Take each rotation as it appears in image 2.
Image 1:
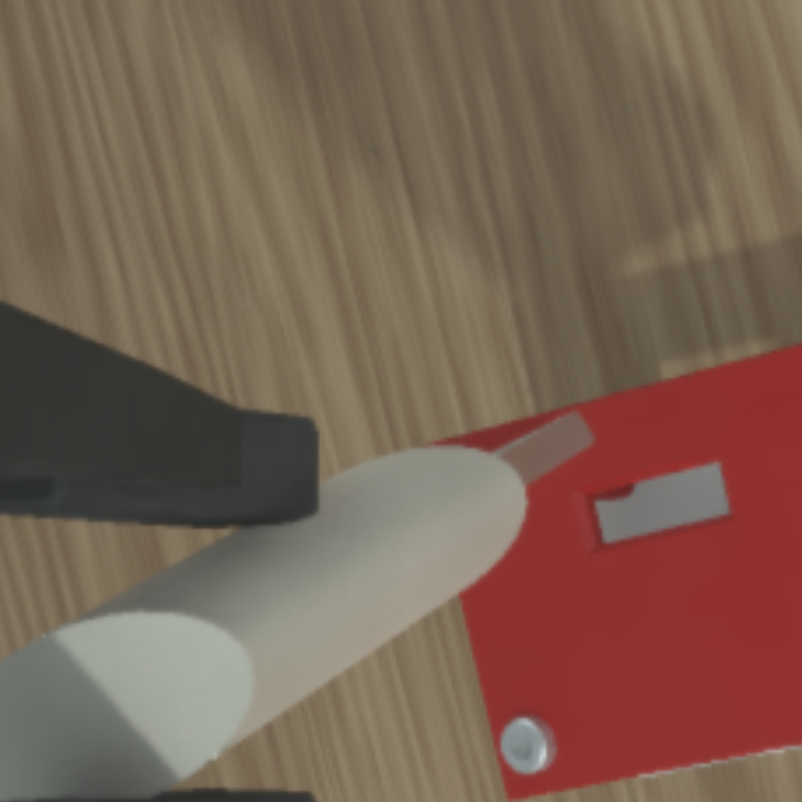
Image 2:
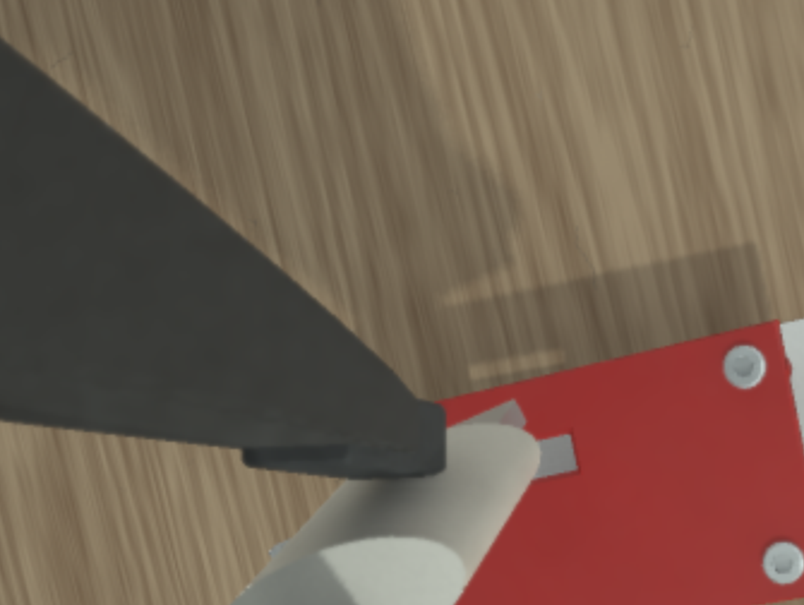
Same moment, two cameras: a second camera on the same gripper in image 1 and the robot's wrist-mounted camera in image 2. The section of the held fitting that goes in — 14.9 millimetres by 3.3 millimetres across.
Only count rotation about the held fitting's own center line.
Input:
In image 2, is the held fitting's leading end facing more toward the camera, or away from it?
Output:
away
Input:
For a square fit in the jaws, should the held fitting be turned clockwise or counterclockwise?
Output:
clockwise
